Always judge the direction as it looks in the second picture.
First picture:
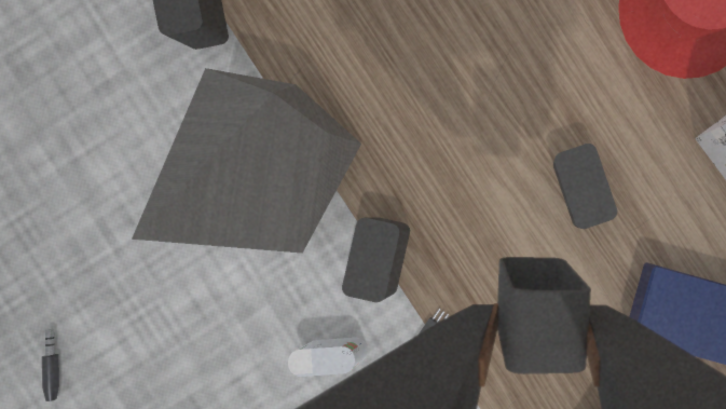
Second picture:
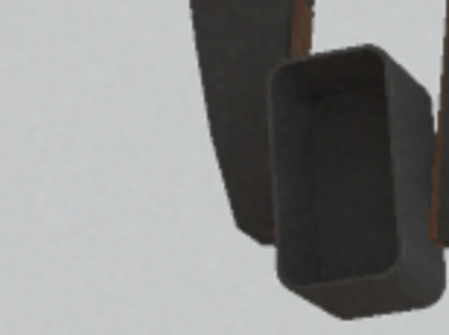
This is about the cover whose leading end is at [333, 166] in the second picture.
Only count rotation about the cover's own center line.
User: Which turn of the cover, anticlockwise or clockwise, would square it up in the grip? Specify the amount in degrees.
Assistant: 9 deg clockwise
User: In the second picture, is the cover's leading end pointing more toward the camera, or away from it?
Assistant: Toward
